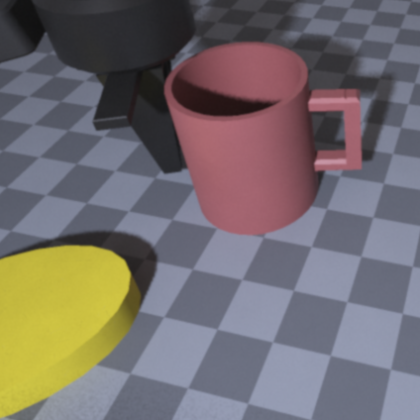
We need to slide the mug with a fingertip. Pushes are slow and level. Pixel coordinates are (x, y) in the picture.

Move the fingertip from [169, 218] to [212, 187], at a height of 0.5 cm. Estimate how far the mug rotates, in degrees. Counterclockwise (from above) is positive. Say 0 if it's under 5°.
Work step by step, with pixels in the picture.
In the picture, it goes mostly right.
The center of mass is at [261, 145]. Projected to the push's height, it's at [268, 182].
The push's line passes above the center of mass.
Pushing right, above the center of mass, turns it clockwise.
Answer: -23
